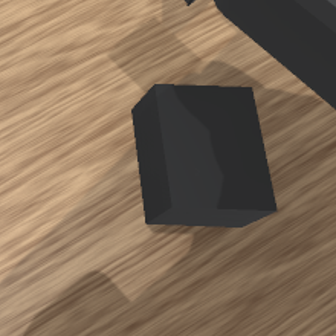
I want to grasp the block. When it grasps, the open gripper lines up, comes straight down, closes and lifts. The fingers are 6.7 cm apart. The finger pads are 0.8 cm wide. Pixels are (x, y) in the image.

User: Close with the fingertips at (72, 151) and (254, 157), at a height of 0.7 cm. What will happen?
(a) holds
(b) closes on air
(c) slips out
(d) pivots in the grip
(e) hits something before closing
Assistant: a
